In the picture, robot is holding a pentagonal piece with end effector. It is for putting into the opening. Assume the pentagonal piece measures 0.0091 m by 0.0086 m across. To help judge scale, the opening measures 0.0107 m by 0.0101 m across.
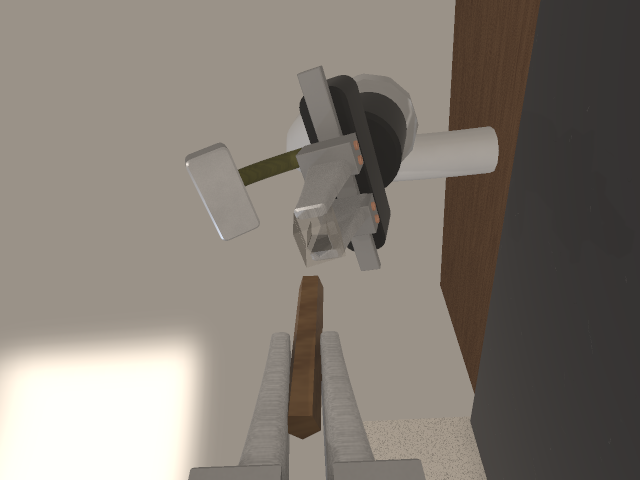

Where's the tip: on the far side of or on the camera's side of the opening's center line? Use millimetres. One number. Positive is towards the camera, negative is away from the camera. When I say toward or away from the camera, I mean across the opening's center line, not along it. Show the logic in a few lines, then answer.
Tip at (311, 284), opening at (319, 245)
Gap along the axis ≈ 23.5 mm
Pushed straight in, it lands at (309, 253)
Its miss has a component of 8.1 px away from the camera
Scale that way ≈ 2.07 px/mm
Offset = 8.1 / 2.07 = 3.9 mm
Answer: -3.9
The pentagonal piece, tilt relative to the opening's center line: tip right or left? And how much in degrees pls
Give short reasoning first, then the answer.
Tip at (311, 284)
50 mm back along its center line: (303, 395)
If it were straight, that would be at (315, 393)
The difference has a component of 12.3 px left
At about 3.9 px/mm, that's 12.3 / 3.9 = 3.2 mm
Its tail end leans asin(3.2 / 50) = 4° that way, so its tip points right
Answer: right, 4 deg
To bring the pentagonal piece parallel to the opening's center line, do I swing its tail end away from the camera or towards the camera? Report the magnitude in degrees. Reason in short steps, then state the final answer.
If it were straight, the pentagonal piece would be seen about 34° from end-on
It's seen about 35° from end-on
Its tail end leans 35 - 34 = 1° away from the camera, so its tip points towards the camera
Answer: towards, 1 deg
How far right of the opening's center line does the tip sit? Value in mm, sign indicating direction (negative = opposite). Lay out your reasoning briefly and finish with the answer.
Tip at (311, 284), opening at (319, 245)
Gap along the axis ≈ 23.5 mm
Pushed straight in, it lands at (309, 253)
Its miss has a component of 10.5 px left
Scale that way ≈ 2.36 px/mm
Offset = 10.5 / 2.36 = 4.4 mm
Answer: -4.4
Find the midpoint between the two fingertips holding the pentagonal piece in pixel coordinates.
(305, 346)
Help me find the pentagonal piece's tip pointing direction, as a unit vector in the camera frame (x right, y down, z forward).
[0.02, -0.47, 0.88]
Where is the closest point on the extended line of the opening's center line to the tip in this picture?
(322, 274)
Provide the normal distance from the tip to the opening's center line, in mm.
5.9 mm
